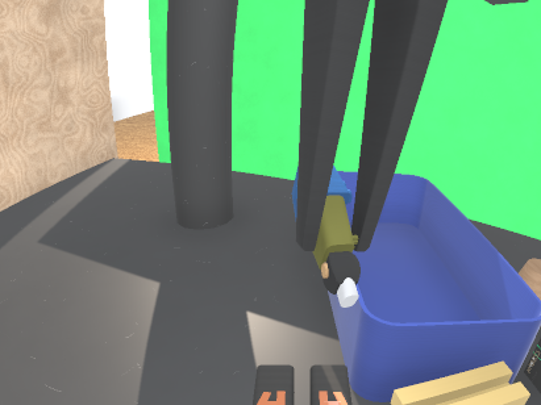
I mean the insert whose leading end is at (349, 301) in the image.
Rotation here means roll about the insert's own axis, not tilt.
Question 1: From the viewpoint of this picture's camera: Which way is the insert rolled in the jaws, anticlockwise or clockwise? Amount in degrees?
9° anticlockwise
